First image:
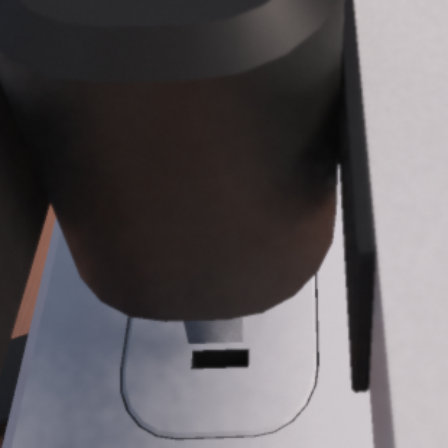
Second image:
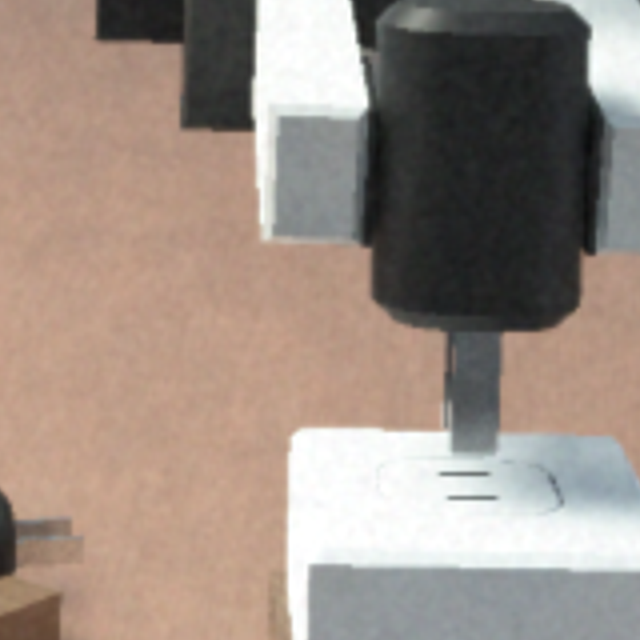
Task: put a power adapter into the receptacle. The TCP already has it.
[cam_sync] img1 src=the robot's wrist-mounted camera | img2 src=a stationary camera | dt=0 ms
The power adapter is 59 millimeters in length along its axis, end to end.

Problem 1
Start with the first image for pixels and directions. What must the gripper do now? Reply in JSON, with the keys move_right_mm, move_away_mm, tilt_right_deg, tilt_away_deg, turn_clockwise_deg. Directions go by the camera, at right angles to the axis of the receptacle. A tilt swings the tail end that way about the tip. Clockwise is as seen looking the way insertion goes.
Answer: {"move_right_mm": 0.0, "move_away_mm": 0.0, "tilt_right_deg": 0, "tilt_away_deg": 0, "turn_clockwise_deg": 0}

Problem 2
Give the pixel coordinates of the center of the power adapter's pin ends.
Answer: (220, 284)

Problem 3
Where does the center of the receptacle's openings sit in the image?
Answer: (223, 306)

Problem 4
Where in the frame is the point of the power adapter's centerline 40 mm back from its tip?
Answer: (186, 80)

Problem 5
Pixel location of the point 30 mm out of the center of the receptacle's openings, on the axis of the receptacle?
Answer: (202, 177)

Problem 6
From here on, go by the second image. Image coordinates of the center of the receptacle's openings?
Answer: (468, 485)

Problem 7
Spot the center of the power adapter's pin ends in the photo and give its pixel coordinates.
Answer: (469, 441)

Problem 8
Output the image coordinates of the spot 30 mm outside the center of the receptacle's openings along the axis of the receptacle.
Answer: (476, 263)

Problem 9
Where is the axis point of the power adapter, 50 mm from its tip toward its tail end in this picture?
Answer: (483, 68)

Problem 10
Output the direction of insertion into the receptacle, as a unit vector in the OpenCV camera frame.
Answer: [-0.03, 1.00, 0.08]

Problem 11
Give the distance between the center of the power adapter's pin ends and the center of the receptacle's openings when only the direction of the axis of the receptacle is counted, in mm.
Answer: 6.0 mm

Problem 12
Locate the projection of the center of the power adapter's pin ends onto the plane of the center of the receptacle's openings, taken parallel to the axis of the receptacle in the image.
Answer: (468, 486)

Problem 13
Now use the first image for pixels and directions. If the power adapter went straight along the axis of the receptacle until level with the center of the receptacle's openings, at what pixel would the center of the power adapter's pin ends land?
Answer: (223, 306)
